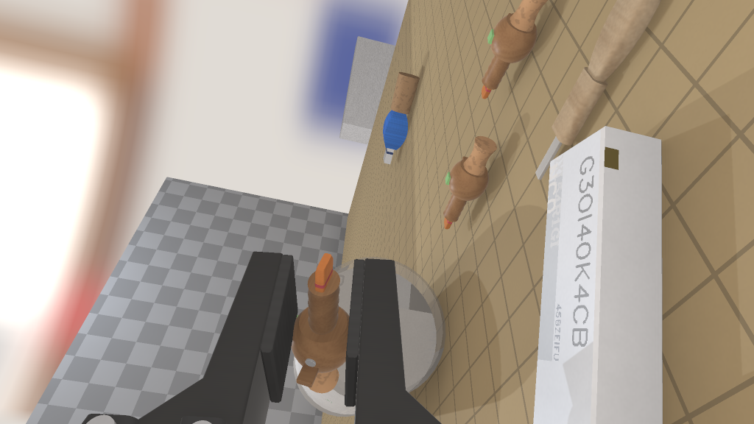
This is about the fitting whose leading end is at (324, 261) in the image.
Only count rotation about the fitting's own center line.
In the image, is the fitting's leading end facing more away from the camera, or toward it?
toward
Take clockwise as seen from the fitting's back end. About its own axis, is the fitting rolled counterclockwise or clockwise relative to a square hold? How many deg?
counterclockwise, 14°
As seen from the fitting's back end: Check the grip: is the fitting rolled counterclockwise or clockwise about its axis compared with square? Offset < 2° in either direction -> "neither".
counterclockwise
